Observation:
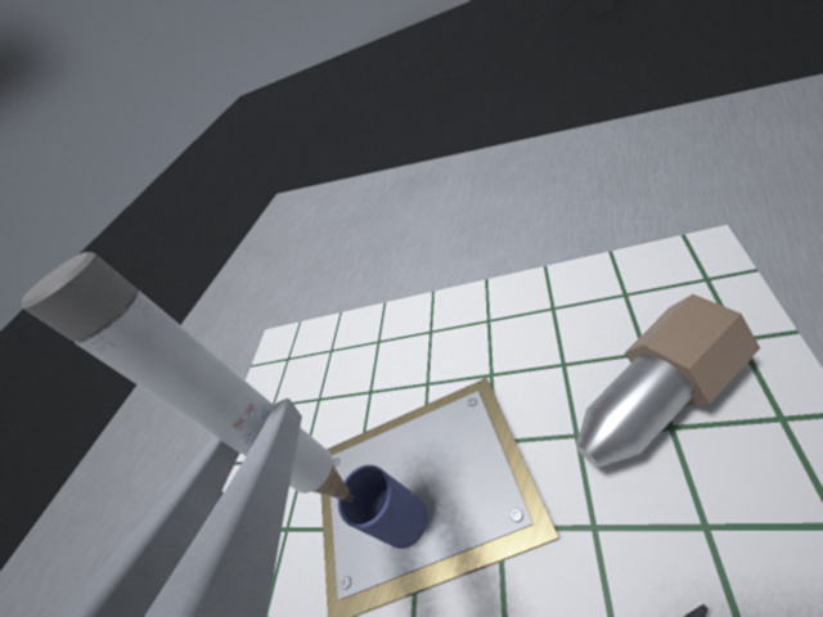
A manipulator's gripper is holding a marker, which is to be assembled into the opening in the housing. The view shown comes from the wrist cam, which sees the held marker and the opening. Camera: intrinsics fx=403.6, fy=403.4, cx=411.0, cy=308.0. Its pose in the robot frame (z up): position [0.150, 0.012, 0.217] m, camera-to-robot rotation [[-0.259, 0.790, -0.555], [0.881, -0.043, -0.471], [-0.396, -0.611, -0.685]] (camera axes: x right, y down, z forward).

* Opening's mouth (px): (363, 494)
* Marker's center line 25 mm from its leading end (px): (320, 475)
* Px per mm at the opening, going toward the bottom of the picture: 2.5
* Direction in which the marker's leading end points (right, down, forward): [0.41, 0.67, 0.62]
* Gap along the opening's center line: 3.8 mm
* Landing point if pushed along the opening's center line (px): (356, 502)
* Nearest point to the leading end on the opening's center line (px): (359, 492)
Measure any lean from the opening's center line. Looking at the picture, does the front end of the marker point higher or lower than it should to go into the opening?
lower
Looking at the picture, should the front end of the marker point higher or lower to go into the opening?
higher
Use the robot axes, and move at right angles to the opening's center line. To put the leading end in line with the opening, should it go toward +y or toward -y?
+y
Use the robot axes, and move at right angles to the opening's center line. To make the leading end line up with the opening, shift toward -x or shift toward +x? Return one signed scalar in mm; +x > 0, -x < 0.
-3.5
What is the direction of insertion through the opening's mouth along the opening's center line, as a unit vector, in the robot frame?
[0.00, 0.00, -1.00]
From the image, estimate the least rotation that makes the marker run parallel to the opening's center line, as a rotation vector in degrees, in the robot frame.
[-3, 5, 0]
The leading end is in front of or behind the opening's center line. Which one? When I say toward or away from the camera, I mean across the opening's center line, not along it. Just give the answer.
Behind
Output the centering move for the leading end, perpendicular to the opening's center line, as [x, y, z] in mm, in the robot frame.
[-3.5, 2.5, 0.0]
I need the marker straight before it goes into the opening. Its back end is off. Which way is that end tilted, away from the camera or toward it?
Away from the camera.
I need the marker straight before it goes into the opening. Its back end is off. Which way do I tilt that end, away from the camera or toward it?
Toward the camera.
